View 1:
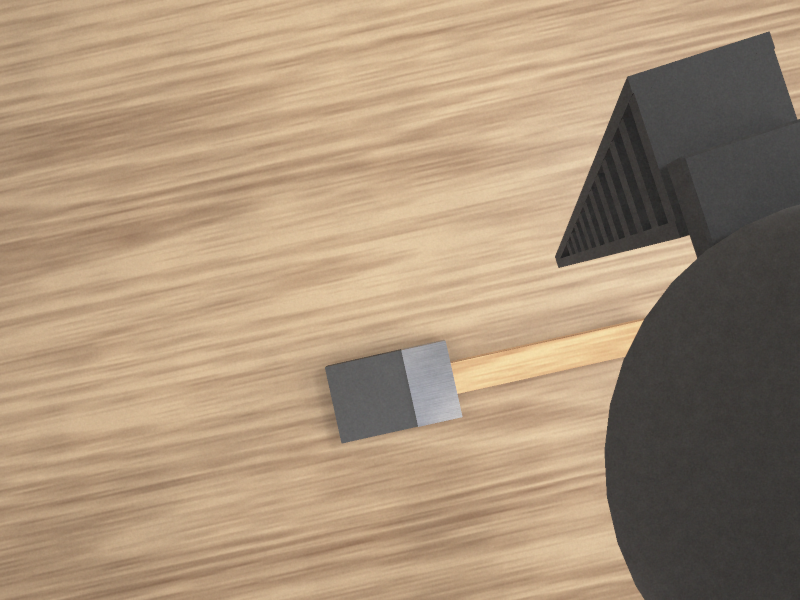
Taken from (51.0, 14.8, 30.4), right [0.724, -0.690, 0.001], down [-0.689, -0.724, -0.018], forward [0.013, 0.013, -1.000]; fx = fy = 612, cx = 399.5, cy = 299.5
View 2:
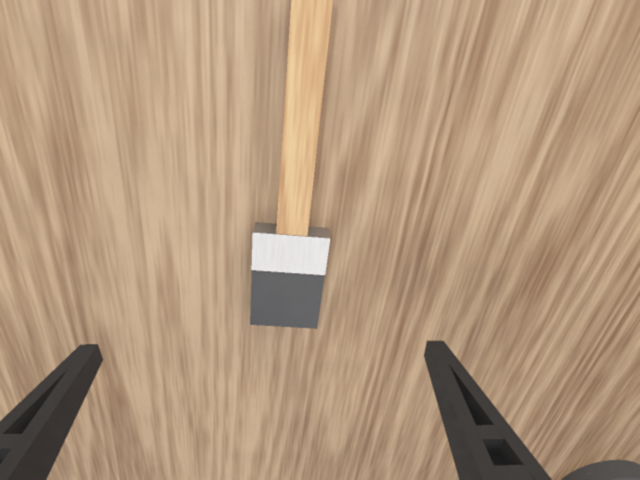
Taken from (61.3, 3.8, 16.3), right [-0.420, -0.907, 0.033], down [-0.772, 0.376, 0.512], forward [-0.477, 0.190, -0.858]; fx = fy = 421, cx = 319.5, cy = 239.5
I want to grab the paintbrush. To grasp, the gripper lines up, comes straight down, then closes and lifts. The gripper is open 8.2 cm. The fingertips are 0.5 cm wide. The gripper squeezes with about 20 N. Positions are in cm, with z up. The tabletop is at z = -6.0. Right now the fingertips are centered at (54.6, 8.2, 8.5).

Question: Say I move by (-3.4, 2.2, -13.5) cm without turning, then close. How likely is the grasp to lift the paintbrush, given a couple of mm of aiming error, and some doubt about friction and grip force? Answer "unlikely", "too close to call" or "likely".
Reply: too close to call

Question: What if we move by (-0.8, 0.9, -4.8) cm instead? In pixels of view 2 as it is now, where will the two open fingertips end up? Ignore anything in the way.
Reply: (150, 275) and (375, 274)

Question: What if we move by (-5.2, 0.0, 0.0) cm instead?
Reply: (212, 459) and (474, 454)

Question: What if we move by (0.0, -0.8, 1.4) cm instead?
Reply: (103, 387) and (474, 381)

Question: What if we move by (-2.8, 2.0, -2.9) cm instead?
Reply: (140, 361) and (374, 358)

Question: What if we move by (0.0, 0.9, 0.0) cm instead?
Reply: (71, 363) and (391, 359)

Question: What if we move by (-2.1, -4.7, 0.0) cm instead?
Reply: (305, 344) and (621, 340)

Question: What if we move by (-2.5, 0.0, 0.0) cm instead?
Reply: (160, 409) and (451, 405)
